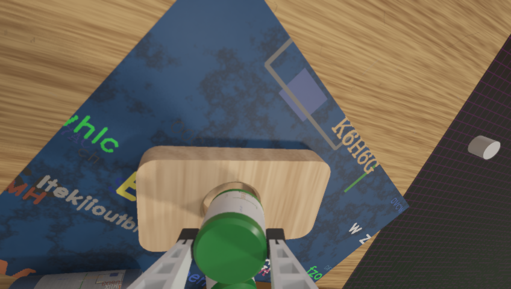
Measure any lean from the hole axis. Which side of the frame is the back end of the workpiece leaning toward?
Left
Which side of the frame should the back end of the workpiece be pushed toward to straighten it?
Right
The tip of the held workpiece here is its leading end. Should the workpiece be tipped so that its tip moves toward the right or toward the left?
Its tip should move toward the left.
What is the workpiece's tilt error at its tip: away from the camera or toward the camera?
The tip is off by 18° away from the camera.
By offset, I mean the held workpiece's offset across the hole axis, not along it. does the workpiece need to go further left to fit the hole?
yes
